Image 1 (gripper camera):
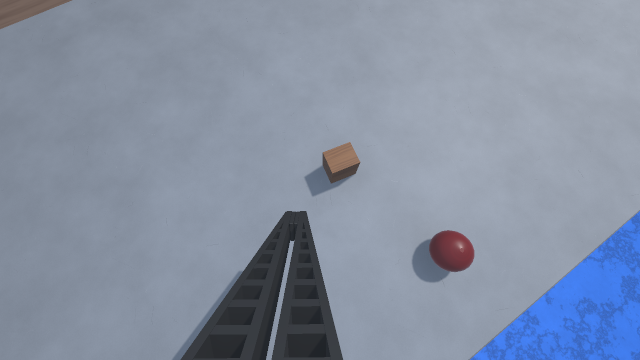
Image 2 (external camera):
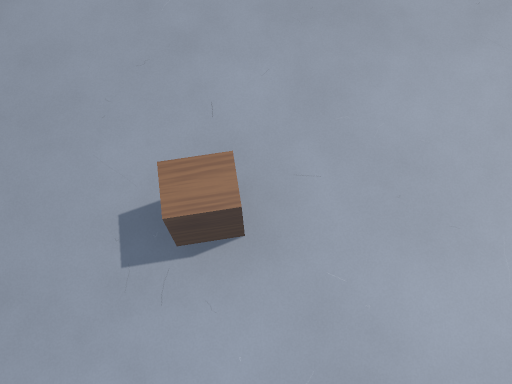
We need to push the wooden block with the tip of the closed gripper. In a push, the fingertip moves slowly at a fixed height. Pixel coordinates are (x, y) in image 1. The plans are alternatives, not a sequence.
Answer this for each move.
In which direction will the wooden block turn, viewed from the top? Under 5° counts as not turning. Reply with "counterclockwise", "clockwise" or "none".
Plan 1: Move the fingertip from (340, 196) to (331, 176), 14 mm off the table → clockwise
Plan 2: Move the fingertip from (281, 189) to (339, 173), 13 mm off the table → counterclockwise
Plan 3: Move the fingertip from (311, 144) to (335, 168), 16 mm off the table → counterclockwise
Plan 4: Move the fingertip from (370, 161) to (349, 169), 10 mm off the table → clockwise
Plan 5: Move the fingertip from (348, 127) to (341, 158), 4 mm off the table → clockwise
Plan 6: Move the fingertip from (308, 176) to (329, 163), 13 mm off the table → clockwise
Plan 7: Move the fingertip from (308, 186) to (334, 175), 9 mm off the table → counterclockwise
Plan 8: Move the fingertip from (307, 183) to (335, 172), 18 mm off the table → counterclockwise
